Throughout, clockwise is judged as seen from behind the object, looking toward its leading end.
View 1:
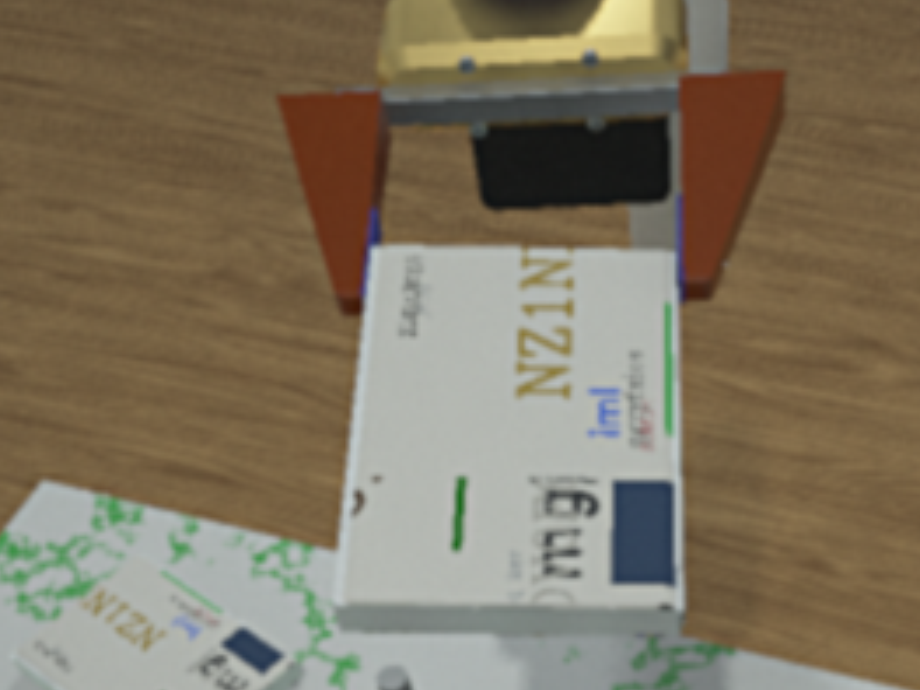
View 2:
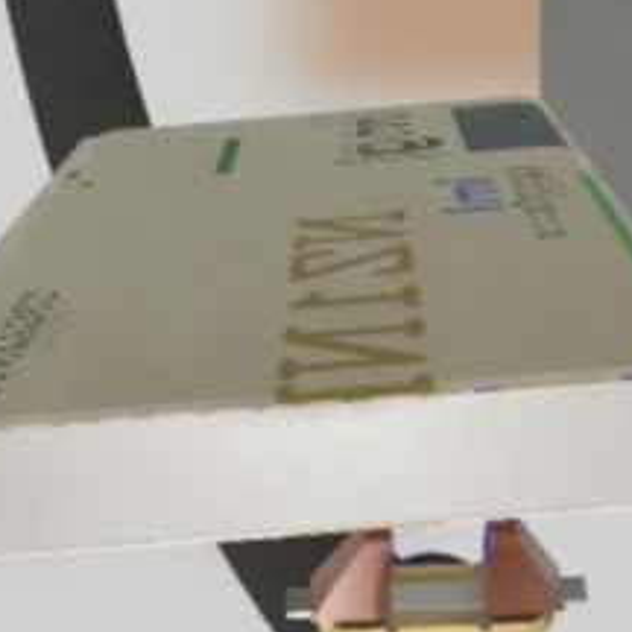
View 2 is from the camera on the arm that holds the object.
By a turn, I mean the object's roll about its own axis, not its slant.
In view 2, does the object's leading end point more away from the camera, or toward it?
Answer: away
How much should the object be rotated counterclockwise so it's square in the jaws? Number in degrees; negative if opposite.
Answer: -5
